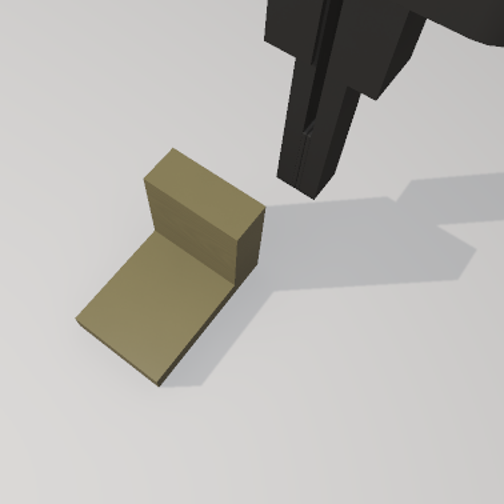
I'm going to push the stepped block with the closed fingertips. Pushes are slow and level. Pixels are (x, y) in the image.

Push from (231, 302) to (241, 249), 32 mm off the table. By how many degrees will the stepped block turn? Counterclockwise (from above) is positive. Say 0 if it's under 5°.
23
